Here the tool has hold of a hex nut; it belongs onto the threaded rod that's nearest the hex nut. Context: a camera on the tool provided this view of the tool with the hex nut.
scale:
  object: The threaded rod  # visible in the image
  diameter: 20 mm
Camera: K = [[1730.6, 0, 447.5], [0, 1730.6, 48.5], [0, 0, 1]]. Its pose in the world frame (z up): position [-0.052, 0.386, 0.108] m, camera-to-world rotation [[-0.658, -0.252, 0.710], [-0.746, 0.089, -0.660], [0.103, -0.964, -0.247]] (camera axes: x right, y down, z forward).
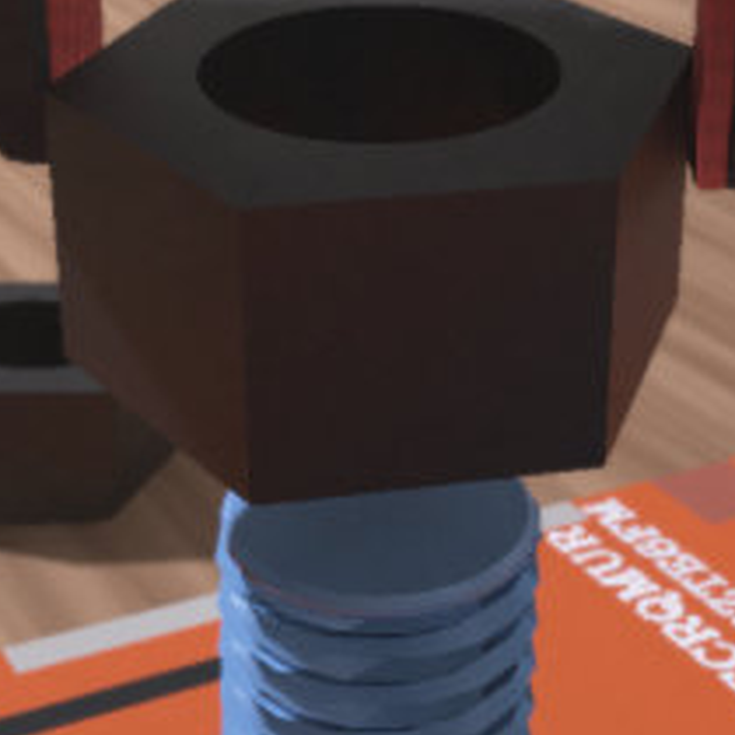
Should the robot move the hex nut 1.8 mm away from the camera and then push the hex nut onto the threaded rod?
Not yet. That move goes the wrong way. Tilt the hex nut's tail end 3.3° away from the camera, pivoting on its leading end. Move the hex nut 1.8 mm towards the camera. Then push it straight on.
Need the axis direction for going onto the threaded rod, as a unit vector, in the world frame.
[0.00, -0.11, -0.99]
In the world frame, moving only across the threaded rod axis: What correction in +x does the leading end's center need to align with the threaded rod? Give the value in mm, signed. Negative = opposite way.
-1.4
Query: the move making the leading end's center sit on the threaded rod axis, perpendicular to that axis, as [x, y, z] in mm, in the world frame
[-1.4, 1.1, -0.1]
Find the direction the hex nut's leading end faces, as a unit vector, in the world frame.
[0.03, -0.15, -0.99]
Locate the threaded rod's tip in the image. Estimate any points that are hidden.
(380,504)
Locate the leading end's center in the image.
(381,330)
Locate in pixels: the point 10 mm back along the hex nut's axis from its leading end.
(380,179)
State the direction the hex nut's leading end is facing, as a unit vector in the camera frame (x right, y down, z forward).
[-0.01, 0.93, 0.37]
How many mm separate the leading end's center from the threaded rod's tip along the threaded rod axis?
10.8 mm
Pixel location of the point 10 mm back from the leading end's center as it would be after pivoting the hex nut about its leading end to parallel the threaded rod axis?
(383,175)
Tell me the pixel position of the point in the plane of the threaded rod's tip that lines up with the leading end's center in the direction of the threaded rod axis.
(379,488)
